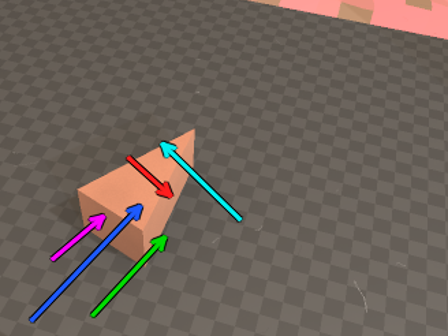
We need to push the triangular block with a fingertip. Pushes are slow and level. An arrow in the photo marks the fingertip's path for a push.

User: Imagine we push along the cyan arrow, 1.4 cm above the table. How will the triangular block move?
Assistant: It slides, and turns counterclockwise by about 30° (seen from above).
